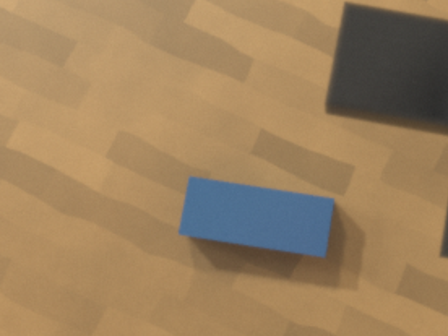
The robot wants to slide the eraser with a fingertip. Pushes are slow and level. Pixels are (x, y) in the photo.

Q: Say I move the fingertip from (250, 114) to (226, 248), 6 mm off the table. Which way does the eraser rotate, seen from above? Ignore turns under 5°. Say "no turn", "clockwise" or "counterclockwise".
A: counterclockwise
